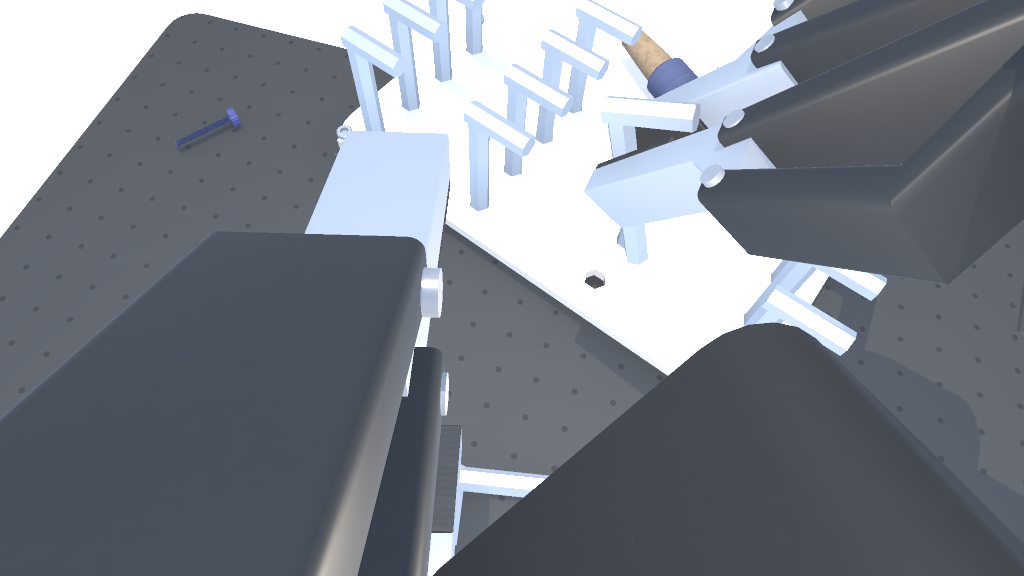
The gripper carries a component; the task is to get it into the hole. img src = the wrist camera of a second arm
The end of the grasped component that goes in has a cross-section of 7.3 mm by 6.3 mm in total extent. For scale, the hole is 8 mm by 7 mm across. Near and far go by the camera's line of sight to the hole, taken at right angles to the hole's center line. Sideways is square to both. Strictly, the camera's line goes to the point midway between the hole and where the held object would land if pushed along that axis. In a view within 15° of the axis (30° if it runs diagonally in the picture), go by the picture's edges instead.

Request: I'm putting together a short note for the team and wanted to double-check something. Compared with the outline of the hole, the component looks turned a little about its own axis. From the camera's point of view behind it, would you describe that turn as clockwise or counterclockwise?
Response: Counterclockwise
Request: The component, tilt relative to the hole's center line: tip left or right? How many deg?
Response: Right, 19°
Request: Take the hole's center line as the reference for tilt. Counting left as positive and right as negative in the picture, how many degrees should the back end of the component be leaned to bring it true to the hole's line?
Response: -19°
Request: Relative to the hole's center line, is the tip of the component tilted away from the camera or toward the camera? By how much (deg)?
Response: Toward, 7°
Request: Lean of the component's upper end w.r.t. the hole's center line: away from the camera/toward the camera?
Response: Away
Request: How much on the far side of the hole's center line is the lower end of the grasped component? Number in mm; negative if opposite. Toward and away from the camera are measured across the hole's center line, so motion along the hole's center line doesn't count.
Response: -2.6
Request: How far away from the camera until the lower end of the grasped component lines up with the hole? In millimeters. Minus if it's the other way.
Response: +2.6
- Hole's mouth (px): [595, 279]
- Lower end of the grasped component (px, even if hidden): [636, 257]
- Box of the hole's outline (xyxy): [585, 269, 605, 288]
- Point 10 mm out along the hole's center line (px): [599, 264]
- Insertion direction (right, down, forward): [-0.03, 0.47, 0.88]
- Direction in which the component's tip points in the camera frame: [0.23, 0.64, 0.74]
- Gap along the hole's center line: 25.9 mm
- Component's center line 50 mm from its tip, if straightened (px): [679, 153]
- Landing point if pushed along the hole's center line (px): [621, 295]
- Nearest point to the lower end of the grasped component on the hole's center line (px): [607, 239]
